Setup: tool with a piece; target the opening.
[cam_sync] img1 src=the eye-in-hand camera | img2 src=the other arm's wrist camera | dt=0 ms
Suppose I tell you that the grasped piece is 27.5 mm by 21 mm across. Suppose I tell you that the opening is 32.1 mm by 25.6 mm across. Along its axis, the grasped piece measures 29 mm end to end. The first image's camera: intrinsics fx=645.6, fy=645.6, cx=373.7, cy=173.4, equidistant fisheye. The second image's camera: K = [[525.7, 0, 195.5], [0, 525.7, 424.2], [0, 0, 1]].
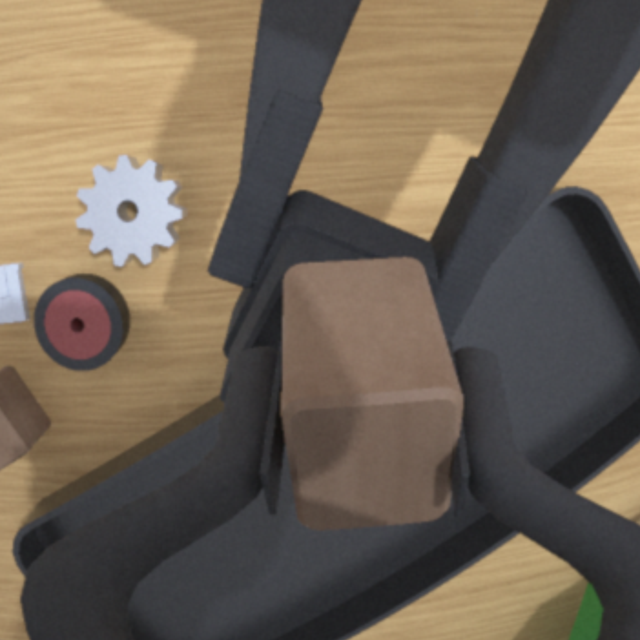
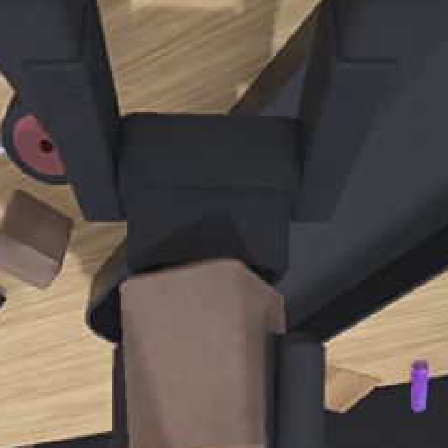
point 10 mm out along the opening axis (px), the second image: [203, 336]
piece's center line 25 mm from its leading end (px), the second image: [215, 429]
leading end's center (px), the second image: [207, 287]
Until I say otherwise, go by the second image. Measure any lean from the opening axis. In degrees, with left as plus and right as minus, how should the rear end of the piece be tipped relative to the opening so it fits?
+4.3°
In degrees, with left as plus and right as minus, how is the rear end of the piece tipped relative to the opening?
-4.3°
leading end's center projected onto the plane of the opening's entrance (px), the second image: [207, 269]
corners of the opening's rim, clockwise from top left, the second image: [133, 264], [282, 267], [257, 302], [146, 300]
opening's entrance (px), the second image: [204, 286]
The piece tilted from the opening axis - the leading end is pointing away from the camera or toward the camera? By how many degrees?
away, 4.3 deg
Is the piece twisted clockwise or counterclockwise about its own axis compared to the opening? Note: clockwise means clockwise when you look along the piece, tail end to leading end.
counterclockwise
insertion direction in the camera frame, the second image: [0.02, -1.00, -0.05]
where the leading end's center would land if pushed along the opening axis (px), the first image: [355, 315]
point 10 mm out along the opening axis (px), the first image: [318, 412]
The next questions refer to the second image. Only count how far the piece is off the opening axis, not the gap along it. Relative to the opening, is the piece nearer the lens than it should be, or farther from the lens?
Nearer
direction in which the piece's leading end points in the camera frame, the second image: [-0.06, -1.00, 0.03]
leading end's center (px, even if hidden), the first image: [355, 328]
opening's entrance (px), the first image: [321, 369]
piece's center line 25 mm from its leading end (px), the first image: [371, 449]
